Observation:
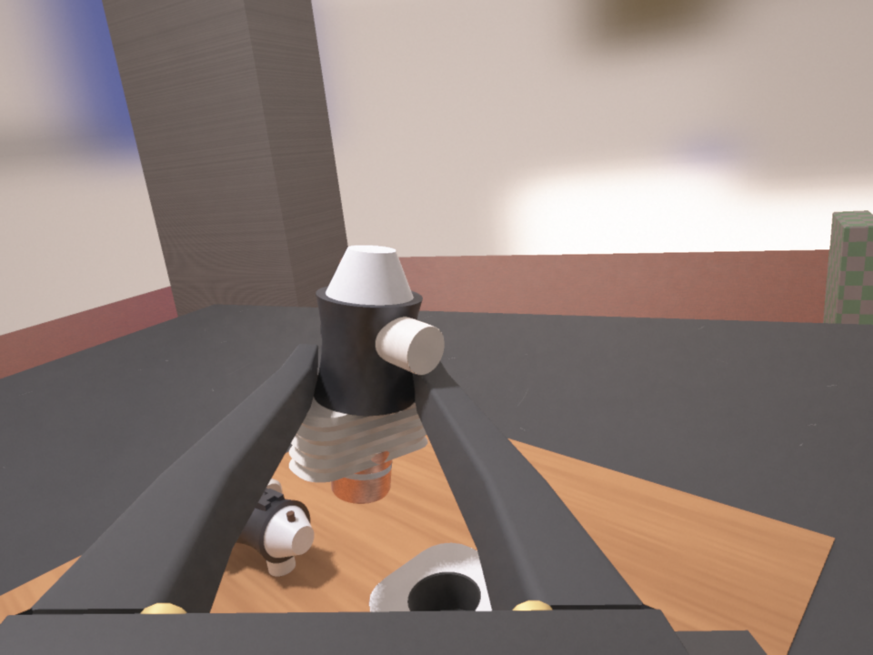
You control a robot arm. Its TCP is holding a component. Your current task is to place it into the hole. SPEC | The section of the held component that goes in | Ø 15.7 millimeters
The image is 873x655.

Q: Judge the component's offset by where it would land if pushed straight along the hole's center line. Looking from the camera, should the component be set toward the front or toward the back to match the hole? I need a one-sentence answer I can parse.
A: It should be set toward the front.
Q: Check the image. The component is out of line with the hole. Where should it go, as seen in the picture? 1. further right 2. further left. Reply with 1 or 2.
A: 1
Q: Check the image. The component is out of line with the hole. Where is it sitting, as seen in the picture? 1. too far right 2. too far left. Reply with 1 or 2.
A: 2
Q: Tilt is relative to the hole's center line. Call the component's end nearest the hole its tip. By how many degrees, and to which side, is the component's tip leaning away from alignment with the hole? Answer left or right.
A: 11 degrees, left
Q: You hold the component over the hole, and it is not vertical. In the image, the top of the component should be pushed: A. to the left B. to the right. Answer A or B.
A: A
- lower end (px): x=360, y=488
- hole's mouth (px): x=444, y=597
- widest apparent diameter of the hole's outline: 71 px
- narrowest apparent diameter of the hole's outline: 51 px
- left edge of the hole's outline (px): x=409, y=603
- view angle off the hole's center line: 49 degrees
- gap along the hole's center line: 15.9 mm
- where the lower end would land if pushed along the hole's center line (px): x=369, y=539
